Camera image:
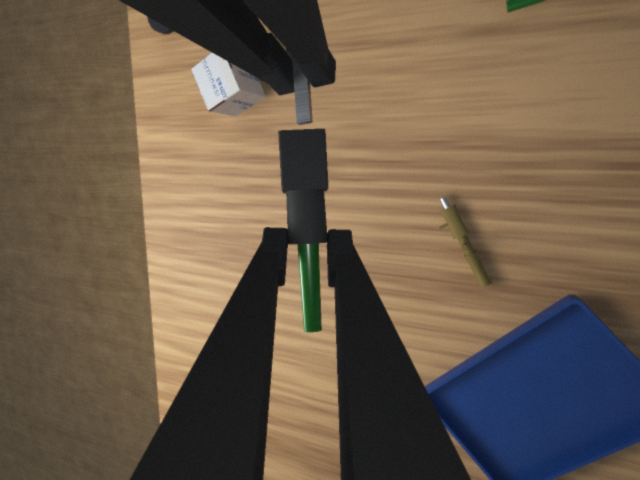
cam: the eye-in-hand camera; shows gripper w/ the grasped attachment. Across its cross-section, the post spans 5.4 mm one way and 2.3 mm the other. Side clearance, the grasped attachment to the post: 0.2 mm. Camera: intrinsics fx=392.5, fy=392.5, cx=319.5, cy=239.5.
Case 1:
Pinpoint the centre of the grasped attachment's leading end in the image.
(301, 133)
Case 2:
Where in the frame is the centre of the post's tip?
(304, 123)
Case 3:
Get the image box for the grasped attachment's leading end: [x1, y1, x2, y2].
[277, 128, 325, 138]
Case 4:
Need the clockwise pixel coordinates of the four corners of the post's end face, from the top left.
(298, 124), (309, 122), (311, 123), (300, 125)
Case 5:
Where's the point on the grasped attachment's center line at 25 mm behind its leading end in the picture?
(305, 201)
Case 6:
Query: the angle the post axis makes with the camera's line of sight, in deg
75°
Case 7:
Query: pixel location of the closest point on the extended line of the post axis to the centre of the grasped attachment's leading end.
(305, 130)
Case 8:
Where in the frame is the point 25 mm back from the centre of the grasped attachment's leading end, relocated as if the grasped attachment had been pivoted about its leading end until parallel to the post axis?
(306, 201)
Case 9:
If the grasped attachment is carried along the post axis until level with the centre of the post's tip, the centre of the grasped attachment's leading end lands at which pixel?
(301, 126)
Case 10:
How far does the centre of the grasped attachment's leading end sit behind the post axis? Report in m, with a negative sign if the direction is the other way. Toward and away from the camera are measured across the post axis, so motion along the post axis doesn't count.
0.004
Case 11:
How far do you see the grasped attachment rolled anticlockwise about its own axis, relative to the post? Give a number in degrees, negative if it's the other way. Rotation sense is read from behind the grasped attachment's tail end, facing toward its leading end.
-26
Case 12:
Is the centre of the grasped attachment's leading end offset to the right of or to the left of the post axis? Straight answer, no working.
left
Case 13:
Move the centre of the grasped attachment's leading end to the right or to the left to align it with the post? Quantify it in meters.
right, 0.001 m
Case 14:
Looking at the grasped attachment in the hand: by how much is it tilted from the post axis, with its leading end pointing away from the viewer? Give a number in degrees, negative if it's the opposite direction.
0
